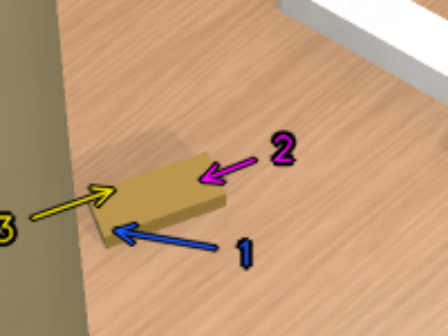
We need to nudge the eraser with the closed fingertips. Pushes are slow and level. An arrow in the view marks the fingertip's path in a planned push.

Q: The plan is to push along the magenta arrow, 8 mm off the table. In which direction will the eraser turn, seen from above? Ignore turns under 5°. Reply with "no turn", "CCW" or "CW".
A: no turn

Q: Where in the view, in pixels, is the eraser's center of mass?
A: (156, 199)

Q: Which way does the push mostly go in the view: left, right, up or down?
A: left

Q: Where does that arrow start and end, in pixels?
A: From (254, 160) to (202, 180)
